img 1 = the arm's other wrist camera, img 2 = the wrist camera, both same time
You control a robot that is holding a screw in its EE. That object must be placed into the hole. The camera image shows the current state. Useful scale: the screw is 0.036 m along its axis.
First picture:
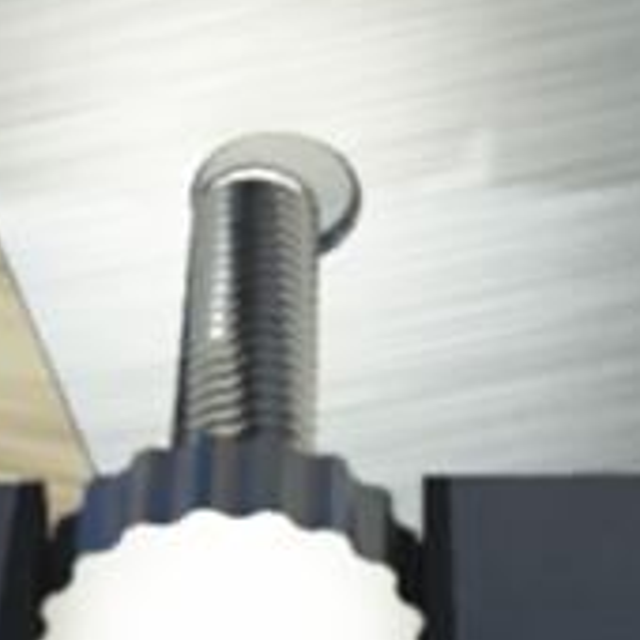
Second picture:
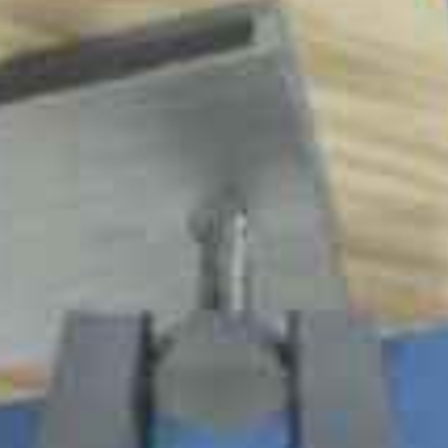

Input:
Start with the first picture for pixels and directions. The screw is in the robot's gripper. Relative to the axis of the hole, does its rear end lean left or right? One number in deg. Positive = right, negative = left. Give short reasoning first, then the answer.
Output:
Leading end at [255, 214]
30 mm back along its center line: [236, 572]
If it were straight, that would be at [243, 590]
The difference has a component of 8.3 px left
At about 19.81 px/mm, that's 8.3 / 19.81 = 0.4 mm
Its rear end leans asin(0.4 / 30) = 1° that way, so its leading end points right
So: -1
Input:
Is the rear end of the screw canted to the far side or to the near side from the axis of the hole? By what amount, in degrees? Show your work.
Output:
Leading end at [255, 214]
30 mm back along its center line: [236, 572]
If it were straight, that would be at [243, 590]
The difference has a component of 17.9 px to the near side
At about 14.13 px/mm, that's 17.9 / 14.13 = 1.3 mm
Its rear end leans asin(1.3 / 30) = 2° that way, so its leading end points to the far side
So: near side, 2°
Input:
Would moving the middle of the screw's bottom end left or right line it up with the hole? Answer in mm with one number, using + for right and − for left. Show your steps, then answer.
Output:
Leading end at [255, 214], hole at [275, 200]
Gap along the axis ≈ 1.3 mm
Pushed straight in, it lands at [256, 201]
Its miss has a component of 19.1 px left
Scale that way ≈ 16.67 px/mm
Offset = 19.1 / 16.67 = 1.1 mm
So: +1.1
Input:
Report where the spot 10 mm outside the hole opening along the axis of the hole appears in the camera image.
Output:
[272, 311]
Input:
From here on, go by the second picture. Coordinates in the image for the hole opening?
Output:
[220, 225]
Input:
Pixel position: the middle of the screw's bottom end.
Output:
[227, 229]
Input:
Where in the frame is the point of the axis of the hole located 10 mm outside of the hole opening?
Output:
[217, 260]
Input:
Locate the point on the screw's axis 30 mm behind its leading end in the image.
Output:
[221, 356]
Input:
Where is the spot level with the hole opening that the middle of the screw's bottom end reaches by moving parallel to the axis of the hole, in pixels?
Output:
[227, 225]
